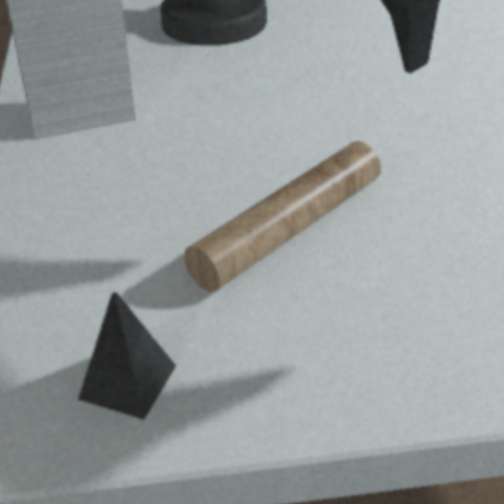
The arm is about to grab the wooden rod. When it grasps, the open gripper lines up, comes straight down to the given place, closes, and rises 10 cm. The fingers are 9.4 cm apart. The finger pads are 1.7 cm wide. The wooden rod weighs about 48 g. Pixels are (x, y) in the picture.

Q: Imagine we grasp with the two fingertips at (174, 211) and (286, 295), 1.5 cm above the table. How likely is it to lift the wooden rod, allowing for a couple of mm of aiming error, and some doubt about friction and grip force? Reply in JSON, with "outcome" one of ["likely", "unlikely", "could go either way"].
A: {"outcome": "likely"}
